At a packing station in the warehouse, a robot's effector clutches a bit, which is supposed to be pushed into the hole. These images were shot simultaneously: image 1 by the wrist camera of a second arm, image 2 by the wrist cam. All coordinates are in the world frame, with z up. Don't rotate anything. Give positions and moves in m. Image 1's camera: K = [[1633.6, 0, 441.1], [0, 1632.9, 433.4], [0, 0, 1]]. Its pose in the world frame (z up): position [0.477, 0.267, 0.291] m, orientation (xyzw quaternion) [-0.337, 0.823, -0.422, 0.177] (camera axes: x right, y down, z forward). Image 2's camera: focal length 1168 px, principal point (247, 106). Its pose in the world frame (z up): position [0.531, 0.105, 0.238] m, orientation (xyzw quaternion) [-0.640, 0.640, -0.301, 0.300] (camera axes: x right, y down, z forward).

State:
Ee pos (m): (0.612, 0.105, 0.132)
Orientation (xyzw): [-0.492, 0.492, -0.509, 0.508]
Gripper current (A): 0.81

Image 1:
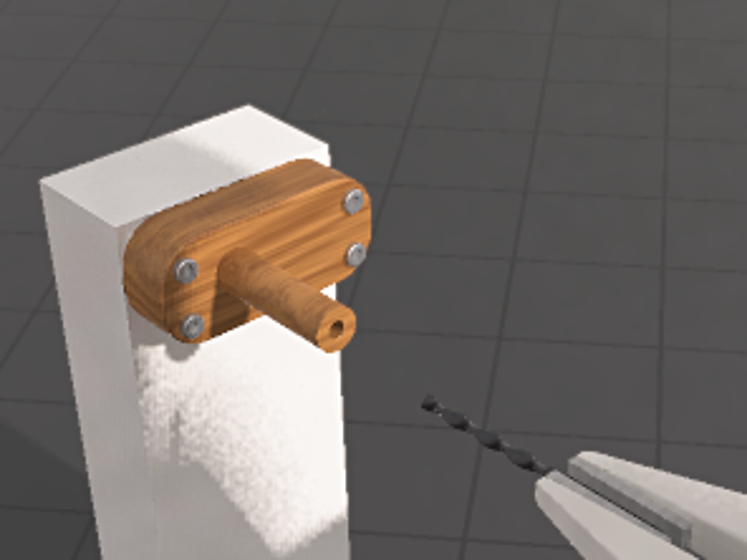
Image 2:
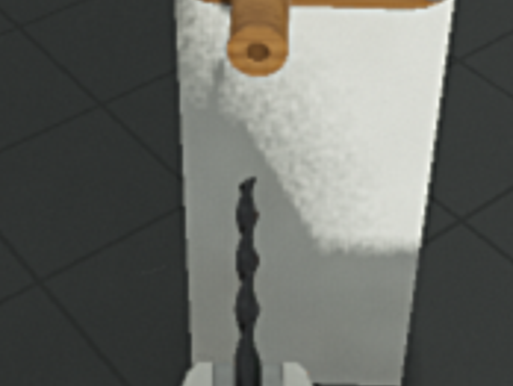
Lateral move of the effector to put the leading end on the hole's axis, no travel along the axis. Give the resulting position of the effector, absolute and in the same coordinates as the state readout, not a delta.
(0.612, 0.105, 0.135)
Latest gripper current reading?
0.81 A
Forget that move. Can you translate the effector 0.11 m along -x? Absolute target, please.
(0.502, 0.105, 0.132)
